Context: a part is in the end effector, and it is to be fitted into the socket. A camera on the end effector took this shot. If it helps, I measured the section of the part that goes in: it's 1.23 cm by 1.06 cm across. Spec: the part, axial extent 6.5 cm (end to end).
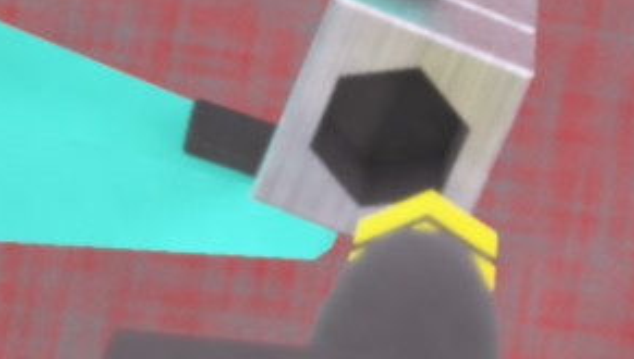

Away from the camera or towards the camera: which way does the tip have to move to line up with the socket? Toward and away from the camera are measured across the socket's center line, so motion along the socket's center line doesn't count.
Towards

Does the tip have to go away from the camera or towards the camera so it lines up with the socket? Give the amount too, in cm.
Towards, 0.23 cm

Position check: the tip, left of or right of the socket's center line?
Right

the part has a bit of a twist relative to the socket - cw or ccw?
ccw

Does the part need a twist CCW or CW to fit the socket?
It needs a 17.2° twist CW.
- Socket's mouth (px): (389, 137)
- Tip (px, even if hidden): (427, 251)
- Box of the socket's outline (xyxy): [312, 67, 467, 207]
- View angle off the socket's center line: 22.6°
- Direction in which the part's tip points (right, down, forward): [0.02, -0.22, 0.98]
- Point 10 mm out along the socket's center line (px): (377, 184)
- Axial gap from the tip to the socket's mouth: 1.55 cm
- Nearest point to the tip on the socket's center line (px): (370, 212)
